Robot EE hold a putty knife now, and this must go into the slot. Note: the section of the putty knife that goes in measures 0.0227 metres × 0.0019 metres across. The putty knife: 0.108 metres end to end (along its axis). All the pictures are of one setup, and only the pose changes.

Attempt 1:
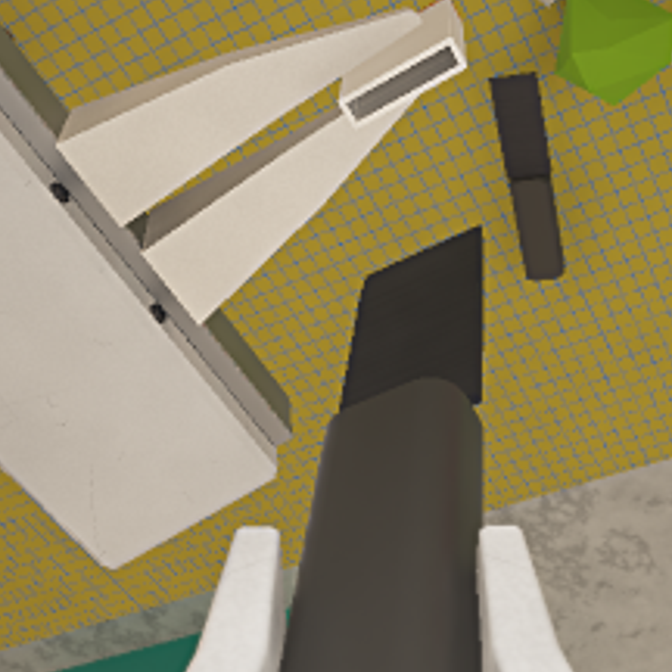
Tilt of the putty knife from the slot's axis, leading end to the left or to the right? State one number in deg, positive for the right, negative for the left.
+3

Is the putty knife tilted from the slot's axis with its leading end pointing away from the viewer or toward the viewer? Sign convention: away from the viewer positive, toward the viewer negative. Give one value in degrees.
-2

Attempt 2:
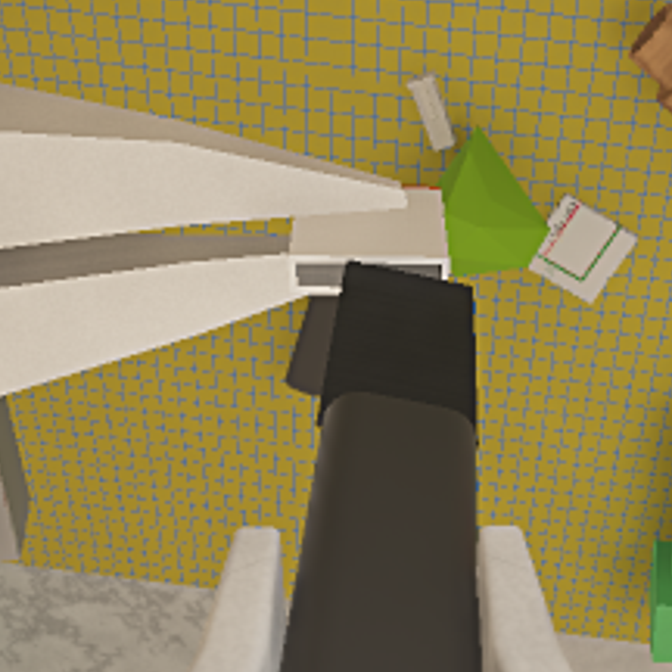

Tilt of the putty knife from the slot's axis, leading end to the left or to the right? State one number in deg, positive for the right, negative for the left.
+3

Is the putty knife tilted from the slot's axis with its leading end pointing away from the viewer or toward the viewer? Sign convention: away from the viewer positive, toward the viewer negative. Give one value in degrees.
0

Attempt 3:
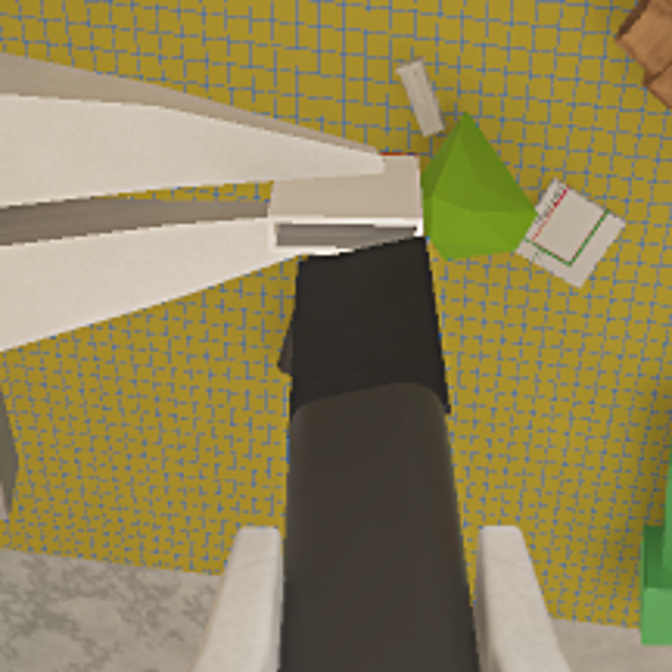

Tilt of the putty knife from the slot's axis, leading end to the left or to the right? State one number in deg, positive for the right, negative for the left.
-2

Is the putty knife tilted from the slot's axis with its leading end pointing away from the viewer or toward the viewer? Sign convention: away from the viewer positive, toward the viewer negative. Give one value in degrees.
-3

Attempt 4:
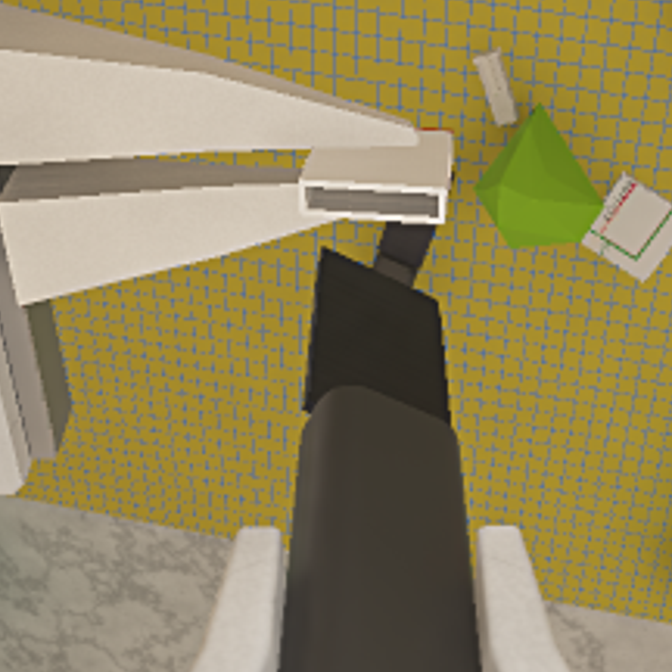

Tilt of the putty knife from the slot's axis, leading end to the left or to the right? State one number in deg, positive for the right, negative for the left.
-5

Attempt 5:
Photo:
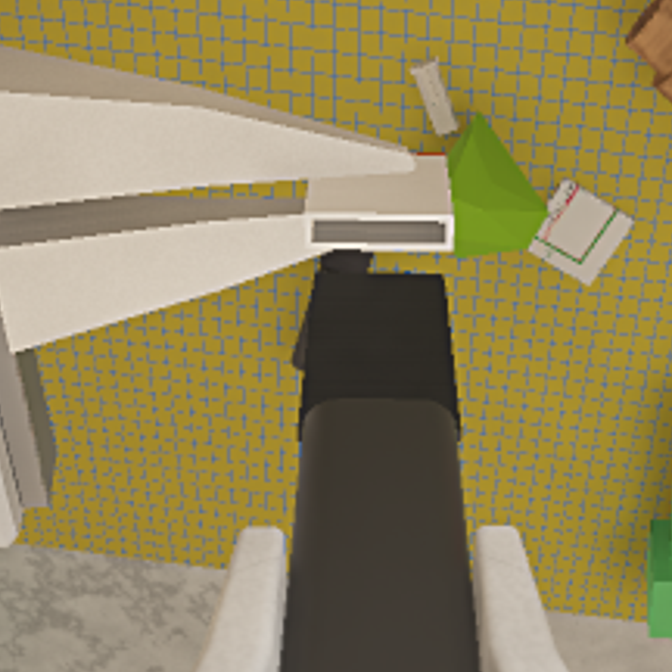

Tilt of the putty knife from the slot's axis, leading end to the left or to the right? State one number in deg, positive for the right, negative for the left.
0

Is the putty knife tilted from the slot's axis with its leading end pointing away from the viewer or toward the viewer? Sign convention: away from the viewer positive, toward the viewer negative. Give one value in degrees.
0

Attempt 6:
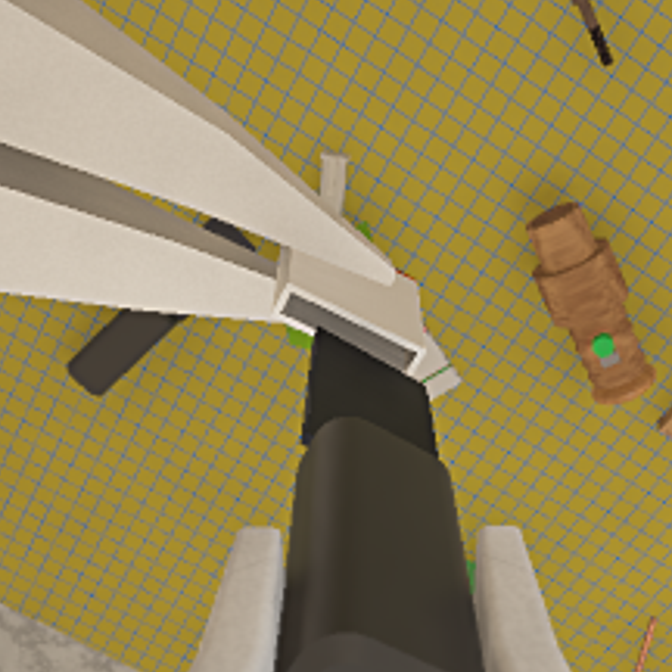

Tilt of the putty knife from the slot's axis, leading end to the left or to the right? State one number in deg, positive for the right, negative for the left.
0

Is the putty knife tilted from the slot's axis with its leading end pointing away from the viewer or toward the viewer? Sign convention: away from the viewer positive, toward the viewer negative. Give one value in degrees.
+7

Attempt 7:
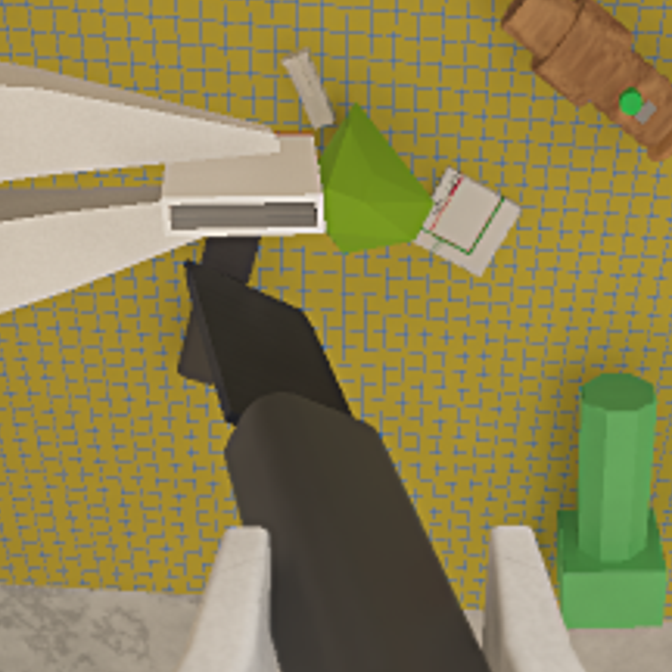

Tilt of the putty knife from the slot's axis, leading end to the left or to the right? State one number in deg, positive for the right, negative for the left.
-8

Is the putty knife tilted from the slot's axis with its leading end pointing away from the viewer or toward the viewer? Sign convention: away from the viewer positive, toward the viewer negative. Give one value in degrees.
+1

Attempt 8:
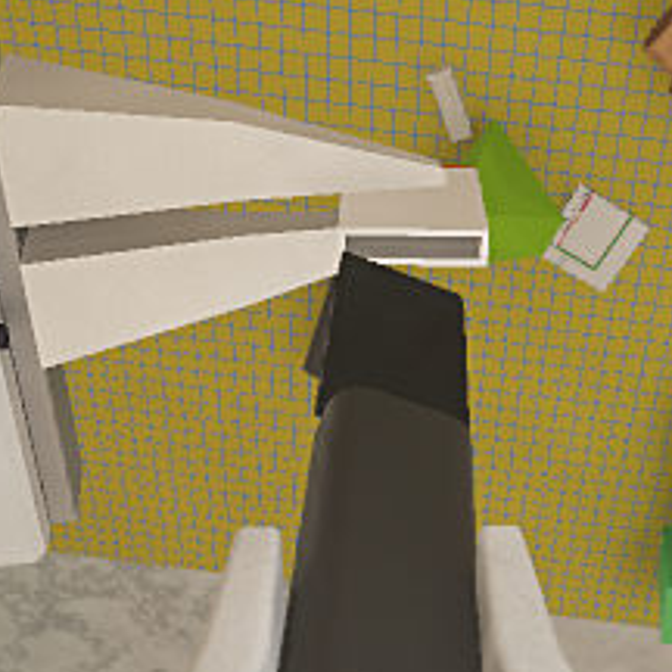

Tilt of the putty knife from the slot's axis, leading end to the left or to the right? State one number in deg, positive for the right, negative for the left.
+2

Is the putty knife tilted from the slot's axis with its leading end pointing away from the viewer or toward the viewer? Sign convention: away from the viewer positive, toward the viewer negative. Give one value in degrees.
0
